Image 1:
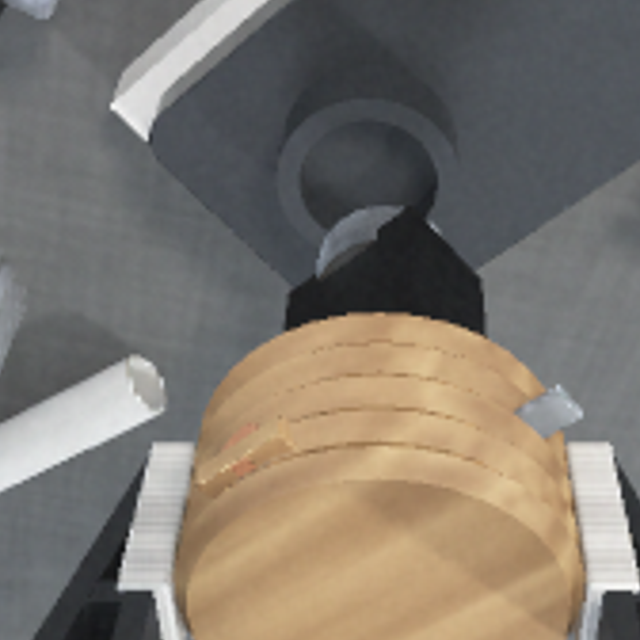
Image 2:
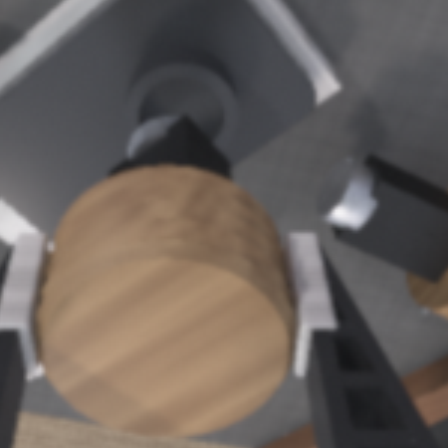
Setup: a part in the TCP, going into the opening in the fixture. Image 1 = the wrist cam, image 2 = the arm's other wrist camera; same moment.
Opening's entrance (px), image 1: [368, 184]
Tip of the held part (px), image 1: [384, 260]
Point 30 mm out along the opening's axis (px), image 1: [364, 289]
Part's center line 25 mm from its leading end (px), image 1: [383, 362]
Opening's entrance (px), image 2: [181, 117]
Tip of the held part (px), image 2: [169, 152]
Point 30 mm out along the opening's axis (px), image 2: [181, 176]
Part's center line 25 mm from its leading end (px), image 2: [168, 209]
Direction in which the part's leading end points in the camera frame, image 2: [0.00, -0.58, 0.81]
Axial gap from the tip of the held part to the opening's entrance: 20.7 mm
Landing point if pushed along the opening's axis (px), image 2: [170, 113]
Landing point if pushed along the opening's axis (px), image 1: [386, 190]
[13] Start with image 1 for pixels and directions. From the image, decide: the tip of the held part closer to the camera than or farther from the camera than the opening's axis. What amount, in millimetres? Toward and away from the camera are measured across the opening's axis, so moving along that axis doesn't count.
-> 1.0 mm farther
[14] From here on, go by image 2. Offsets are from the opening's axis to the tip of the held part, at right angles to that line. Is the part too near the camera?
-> Yes
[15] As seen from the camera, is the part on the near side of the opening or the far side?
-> near
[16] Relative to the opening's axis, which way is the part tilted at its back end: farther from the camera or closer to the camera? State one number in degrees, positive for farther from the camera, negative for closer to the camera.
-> 0
